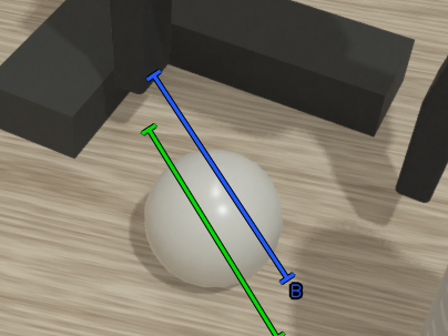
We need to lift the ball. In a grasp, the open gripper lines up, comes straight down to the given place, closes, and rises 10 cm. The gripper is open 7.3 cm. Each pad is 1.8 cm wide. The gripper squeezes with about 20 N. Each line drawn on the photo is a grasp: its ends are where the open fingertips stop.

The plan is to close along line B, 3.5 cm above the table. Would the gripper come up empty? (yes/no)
yes
